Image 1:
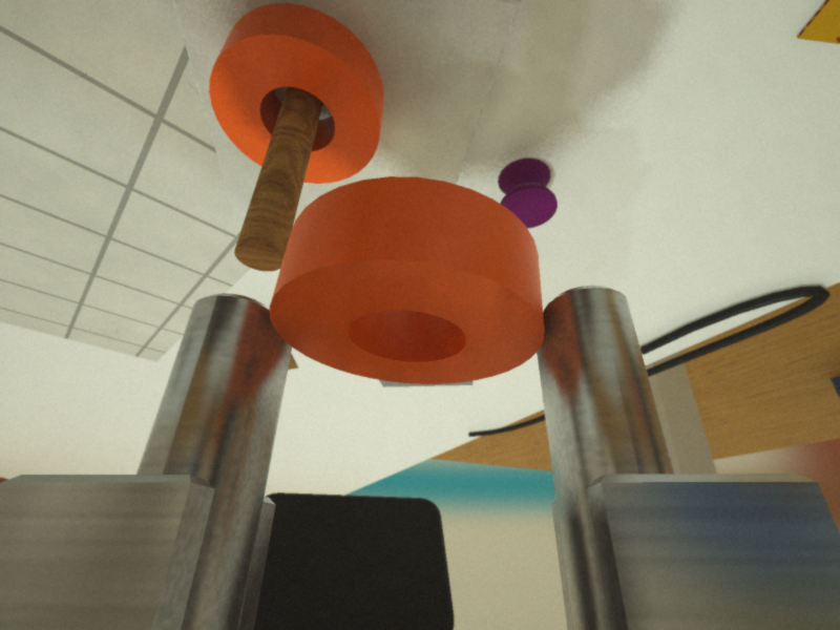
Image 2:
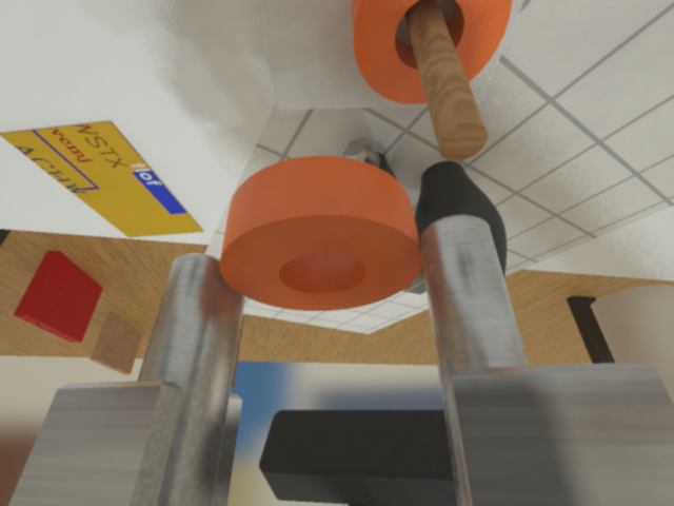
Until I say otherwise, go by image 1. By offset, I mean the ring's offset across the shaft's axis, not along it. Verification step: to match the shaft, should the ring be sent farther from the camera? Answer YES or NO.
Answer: YES
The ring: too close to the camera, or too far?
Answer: Too close
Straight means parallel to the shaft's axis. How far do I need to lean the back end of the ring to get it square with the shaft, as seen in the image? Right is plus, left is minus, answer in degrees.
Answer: 2°
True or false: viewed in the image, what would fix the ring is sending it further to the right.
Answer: False
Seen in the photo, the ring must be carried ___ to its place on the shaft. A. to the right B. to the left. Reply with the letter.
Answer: B
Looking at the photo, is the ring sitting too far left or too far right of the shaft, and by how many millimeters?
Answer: Too far right, 29.8 mm
